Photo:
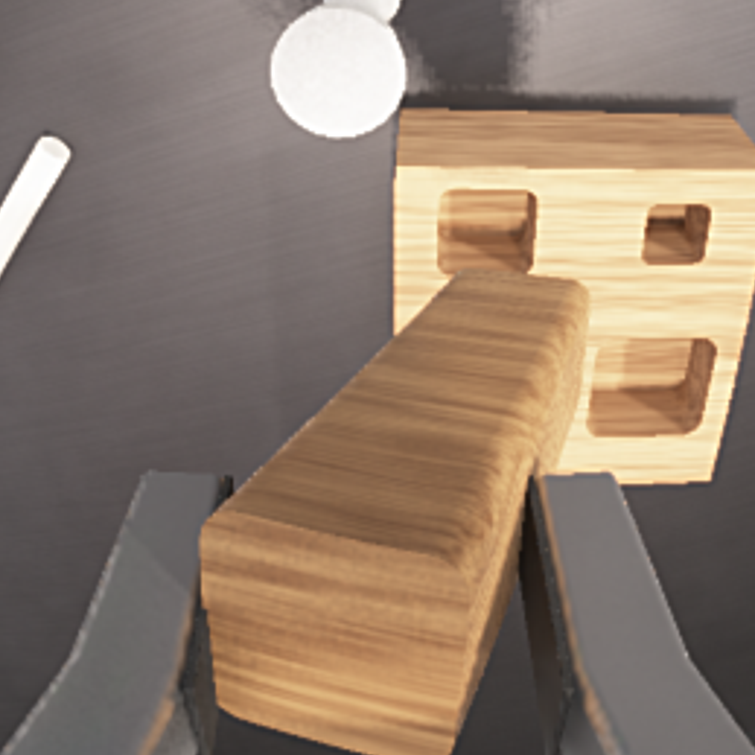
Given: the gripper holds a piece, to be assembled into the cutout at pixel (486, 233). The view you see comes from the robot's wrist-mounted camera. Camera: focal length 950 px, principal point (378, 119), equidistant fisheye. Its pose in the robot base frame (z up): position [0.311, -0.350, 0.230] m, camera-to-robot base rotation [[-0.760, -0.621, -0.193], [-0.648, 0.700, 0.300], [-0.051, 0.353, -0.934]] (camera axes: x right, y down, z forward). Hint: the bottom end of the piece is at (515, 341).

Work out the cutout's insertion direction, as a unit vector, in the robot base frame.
[0.00, 0.00, -1.00]
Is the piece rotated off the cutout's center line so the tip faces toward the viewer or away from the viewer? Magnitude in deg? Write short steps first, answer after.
Tip at (515, 341)
50 mm back along its center line: (441, 467)
If it were straight, that would be at (542, 556)
The difference has a component of 80.8 px toward the viewer
At about 5.6 px/mm, that's 80.8 / 5.6 = 14.4 mm
Its rear end leans asin(14.4 / 50) = 17° that way, so its tip points away from the viewer
Answer: 17° away
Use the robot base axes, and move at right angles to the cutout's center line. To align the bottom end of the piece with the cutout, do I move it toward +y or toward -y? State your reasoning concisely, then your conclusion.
Move to the right ≈ -3.2 mm, along [-0.65, -0.76, 0.00]
Move away from the viewer ≈ 17.2 mm, along [-0.76, 0.65, 0.00]
y: -3.2 × -0.76 + 17.2 × 0.65 = 13.6 mm
Answer: +y
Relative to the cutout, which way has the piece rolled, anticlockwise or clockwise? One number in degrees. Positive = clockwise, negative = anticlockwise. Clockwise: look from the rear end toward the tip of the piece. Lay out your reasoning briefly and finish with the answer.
Across its tip, its midline runs from (447, 331) to (586, 349)
Matched to the cutout, that would run from (447, 331) to (586, 349)
So it's rolled about 0°
Answer: 0
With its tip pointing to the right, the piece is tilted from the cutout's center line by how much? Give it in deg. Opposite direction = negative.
13
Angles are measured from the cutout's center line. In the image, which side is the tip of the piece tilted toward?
Right
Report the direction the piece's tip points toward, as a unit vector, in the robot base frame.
[-0.36, 0.02, -0.93]
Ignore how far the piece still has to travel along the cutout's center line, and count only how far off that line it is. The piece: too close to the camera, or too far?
Too close
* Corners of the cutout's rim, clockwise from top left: (438, 188), (539, 189), (532, 277), (436, 275)
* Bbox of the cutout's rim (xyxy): [436, 188, 539, 277]
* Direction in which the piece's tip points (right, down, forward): [0.31, -0.09, 0.95]
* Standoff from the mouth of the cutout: 73.0 mm
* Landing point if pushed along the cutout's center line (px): (491, 168)
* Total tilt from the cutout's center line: 21°
